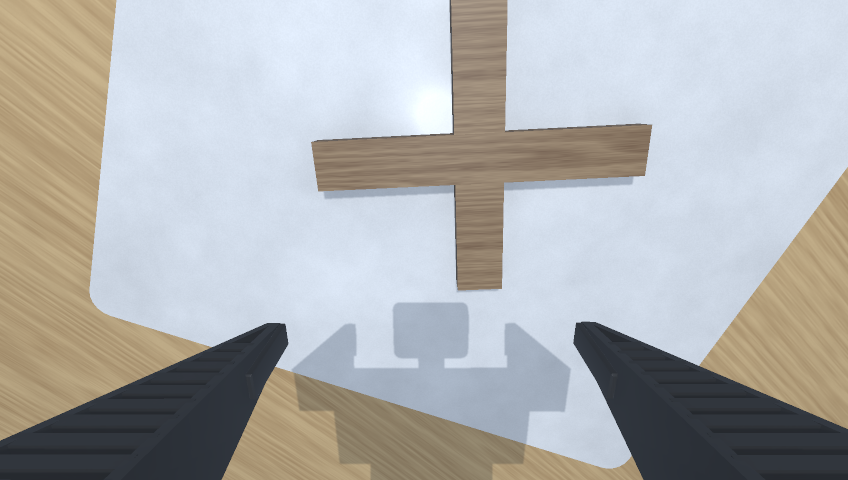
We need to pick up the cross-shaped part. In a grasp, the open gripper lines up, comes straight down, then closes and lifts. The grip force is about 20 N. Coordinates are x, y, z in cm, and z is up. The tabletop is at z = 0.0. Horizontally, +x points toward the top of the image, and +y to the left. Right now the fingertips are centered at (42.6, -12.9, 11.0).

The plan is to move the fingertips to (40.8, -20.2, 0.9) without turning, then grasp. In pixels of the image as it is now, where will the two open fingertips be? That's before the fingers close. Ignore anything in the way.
(483, 261) and (635, 260)

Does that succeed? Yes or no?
No
